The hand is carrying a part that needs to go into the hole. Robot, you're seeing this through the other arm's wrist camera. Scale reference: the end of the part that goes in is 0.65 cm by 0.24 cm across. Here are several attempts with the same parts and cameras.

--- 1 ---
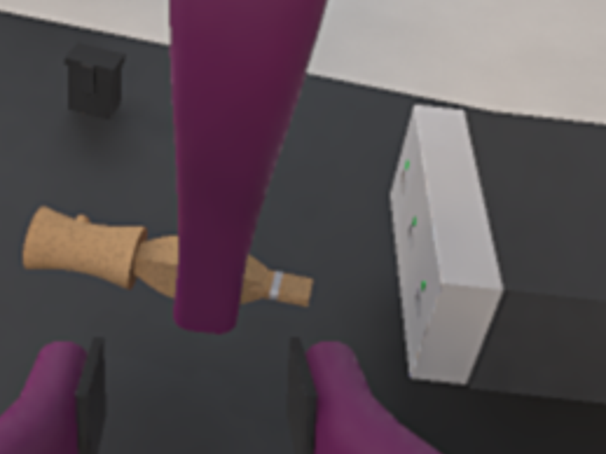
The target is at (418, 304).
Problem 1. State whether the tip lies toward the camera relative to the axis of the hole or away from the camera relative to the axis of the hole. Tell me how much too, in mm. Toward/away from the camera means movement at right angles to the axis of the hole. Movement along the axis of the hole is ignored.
toward, 0.1 mm
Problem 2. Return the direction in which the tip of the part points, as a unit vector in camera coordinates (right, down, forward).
[0.97, 0.21, -0.09]
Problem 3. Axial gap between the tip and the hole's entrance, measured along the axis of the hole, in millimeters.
20.2 mm

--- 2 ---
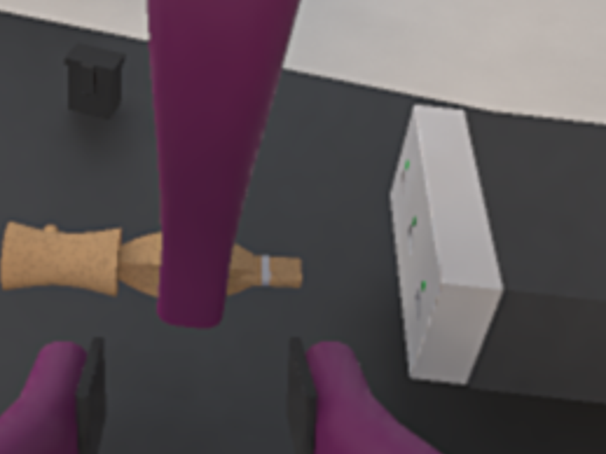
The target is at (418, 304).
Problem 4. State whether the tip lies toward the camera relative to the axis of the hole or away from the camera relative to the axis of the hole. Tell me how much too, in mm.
toward, 3.3 mm
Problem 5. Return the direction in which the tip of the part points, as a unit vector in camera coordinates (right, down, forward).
[1.00, 0.06, 0.03]
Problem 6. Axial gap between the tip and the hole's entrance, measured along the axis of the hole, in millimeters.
22.8 mm

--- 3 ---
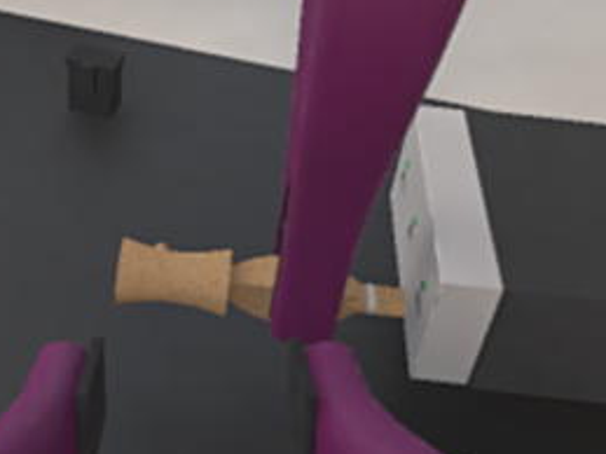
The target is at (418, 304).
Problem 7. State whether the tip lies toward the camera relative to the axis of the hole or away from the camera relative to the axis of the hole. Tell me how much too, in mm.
0.0 mm
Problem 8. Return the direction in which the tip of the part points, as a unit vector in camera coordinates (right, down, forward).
[0.99, 0.11, 0.01]
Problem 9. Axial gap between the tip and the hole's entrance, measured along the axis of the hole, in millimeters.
2.7 mm

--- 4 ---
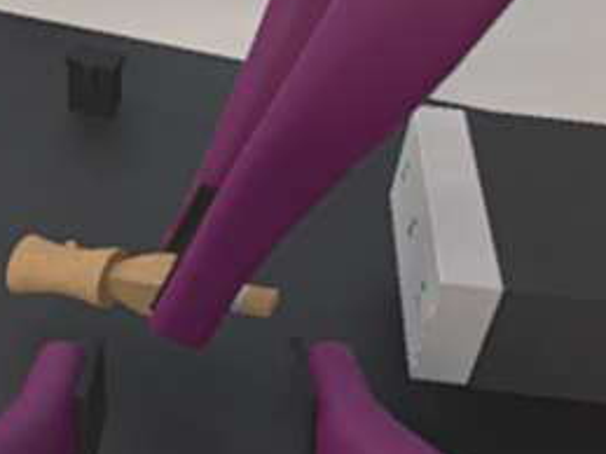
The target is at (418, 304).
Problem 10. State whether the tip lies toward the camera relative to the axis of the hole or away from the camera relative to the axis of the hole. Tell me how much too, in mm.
toward, 0.9 mm
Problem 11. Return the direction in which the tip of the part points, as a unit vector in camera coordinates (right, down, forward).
[0.92, 0.17, -0.34]
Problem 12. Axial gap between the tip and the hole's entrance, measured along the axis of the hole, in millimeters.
26.8 mm

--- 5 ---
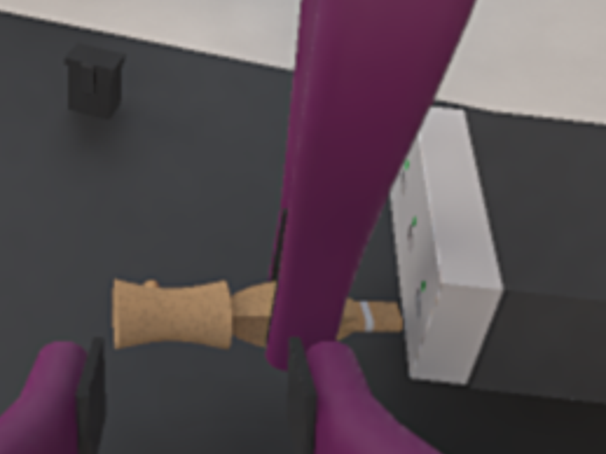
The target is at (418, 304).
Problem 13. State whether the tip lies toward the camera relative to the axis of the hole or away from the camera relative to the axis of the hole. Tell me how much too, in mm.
away, 2.1 mm
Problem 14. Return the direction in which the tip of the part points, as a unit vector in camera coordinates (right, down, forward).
[0.99, 0.00, 0.15]
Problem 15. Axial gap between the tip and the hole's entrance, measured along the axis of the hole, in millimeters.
3.1 mm

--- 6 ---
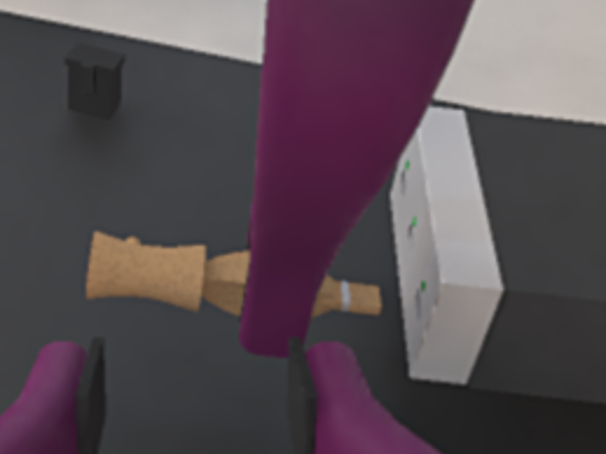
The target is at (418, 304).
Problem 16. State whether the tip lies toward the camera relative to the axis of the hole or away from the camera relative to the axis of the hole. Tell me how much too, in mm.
toward, 1.5 mm
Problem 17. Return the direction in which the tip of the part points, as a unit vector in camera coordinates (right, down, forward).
[0.99, 0.12, 0.07]
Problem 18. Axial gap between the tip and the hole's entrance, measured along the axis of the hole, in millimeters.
7.8 mm

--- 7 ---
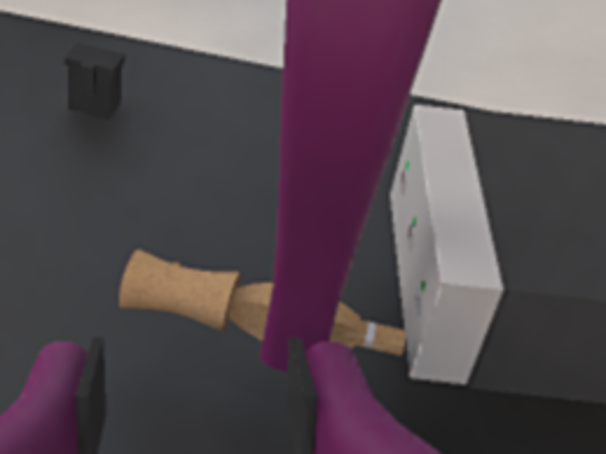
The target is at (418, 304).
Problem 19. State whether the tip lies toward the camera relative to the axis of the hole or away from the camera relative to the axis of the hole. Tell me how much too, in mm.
toward, 0.9 mm
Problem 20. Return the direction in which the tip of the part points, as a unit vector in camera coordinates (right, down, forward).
[0.96, 0.24, -0.12]
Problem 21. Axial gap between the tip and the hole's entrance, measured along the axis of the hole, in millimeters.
2.0 mm

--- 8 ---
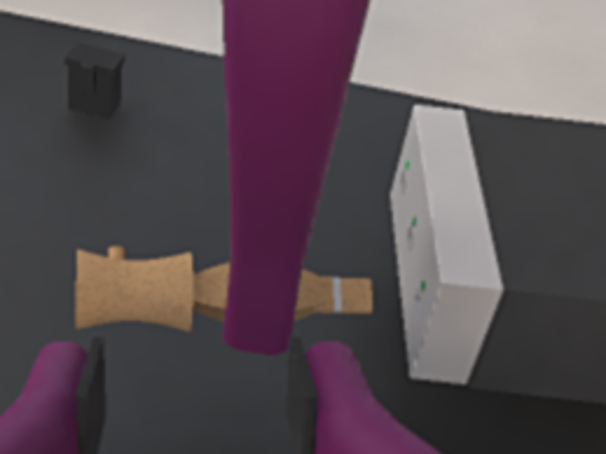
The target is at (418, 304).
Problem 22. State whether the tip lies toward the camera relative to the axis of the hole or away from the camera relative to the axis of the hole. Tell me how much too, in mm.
toward, 3.7 mm
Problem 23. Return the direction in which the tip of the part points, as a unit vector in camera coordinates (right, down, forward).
[0.99, 0.01, 0.11]
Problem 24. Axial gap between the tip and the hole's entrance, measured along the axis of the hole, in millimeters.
9.7 mm
